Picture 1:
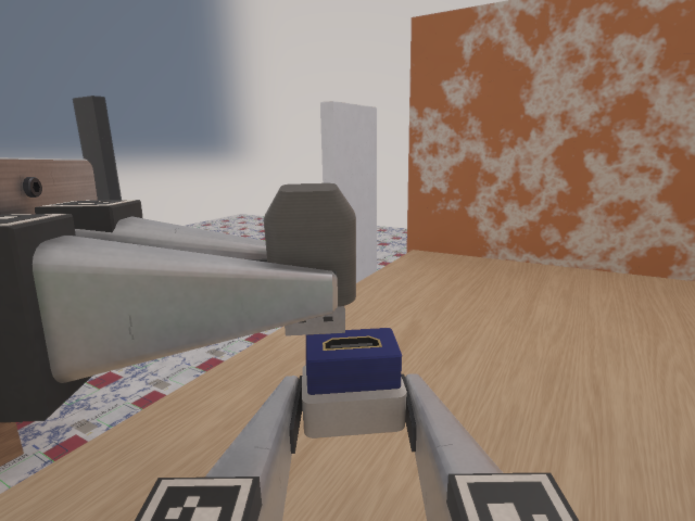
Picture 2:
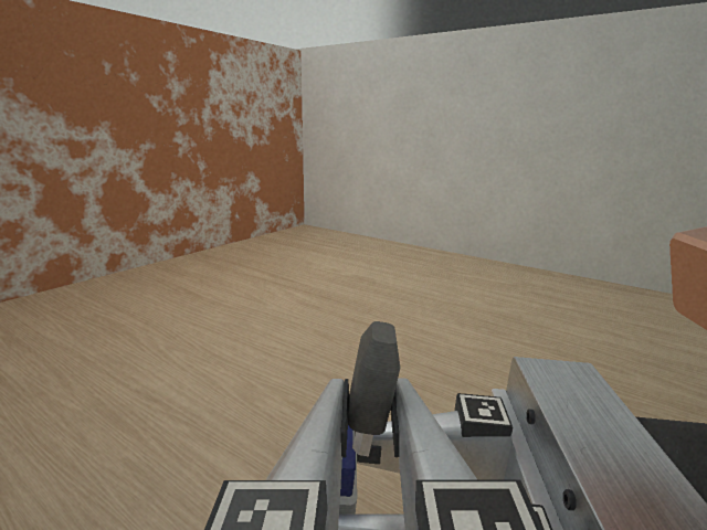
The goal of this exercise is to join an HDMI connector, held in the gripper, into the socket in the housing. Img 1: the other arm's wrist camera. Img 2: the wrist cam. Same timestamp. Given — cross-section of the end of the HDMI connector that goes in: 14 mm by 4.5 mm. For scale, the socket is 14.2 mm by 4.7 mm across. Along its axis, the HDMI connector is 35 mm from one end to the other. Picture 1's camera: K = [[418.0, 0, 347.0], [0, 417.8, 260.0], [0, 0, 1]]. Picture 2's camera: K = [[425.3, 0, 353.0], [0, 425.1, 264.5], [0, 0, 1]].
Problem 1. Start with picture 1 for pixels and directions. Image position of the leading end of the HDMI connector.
(315, 329)

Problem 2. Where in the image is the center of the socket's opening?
(351, 342)

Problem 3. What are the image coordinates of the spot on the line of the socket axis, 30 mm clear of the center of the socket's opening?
(350, 234)

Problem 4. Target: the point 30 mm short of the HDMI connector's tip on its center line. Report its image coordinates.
(309, 209)

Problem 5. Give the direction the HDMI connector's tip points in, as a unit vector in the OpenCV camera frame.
[0.01, 0.91, 0.42]

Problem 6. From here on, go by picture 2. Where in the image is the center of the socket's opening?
(332, 438)

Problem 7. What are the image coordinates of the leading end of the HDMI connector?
(360, 438)

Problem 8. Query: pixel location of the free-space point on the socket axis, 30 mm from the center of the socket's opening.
(340, 355)

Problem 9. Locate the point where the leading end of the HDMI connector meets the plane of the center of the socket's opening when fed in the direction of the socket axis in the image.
(357, 463)

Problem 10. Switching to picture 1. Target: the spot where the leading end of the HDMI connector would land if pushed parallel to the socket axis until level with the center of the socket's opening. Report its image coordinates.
(316, 362)

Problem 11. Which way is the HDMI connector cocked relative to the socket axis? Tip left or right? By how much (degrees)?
0°

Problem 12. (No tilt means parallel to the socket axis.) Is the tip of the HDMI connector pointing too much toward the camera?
No

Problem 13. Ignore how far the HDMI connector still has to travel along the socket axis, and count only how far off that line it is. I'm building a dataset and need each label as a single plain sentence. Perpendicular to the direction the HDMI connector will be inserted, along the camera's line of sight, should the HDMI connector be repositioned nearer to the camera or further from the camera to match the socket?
It should be repositioned further from the camera.

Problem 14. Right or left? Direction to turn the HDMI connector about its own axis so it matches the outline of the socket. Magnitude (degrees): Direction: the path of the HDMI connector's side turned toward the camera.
right, 1°

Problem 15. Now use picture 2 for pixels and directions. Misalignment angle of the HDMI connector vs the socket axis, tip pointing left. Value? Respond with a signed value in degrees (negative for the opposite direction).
5

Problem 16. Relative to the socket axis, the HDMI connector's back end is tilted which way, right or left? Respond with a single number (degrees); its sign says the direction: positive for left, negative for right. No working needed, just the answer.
-5

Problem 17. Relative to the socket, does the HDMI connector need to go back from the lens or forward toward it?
Back from the lens, 9.0 mm.

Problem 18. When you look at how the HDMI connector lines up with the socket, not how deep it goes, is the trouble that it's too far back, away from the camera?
No
